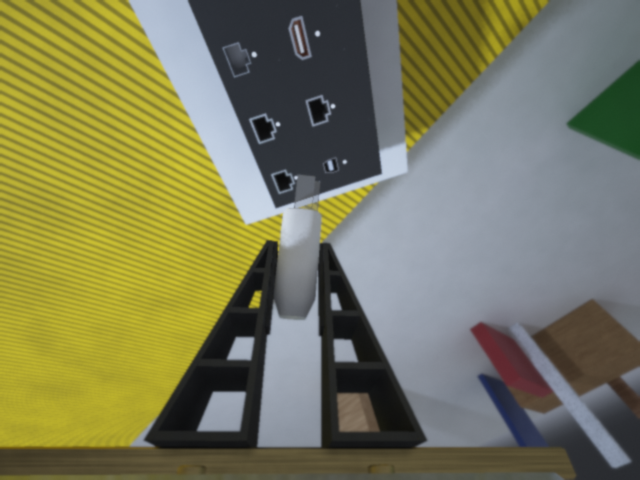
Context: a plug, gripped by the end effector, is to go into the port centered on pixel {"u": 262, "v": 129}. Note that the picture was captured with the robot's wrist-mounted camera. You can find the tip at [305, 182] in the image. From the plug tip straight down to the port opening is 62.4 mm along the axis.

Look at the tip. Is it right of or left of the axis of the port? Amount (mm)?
13.1 mm right
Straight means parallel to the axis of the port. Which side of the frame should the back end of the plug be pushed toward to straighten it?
Right
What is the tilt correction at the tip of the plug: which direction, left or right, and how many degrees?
Left, 18°
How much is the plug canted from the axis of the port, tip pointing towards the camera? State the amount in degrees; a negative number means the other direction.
29
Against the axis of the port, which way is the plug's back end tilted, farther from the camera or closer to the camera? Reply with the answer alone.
farther
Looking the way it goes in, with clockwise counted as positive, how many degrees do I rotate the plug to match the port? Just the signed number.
-18
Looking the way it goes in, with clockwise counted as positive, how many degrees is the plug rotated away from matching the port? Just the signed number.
+18
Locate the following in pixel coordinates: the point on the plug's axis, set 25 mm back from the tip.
[299, 243]
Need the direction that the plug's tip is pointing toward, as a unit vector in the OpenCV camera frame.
[0.07, -0.94, 0.35]
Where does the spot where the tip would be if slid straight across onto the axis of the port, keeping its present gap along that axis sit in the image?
[271, 187]
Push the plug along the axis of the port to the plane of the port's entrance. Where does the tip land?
[286, 126]
